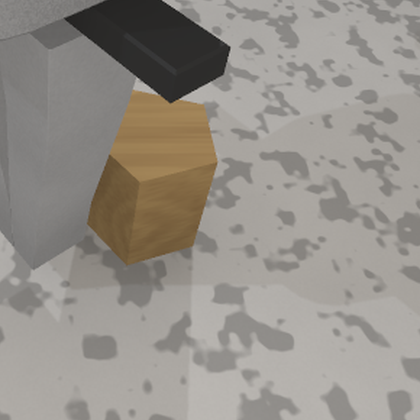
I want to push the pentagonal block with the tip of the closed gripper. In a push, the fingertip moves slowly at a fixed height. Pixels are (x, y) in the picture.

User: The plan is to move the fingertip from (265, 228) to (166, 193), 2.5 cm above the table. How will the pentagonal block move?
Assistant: It slides, and turns clockwise by about 15° (seen from above).
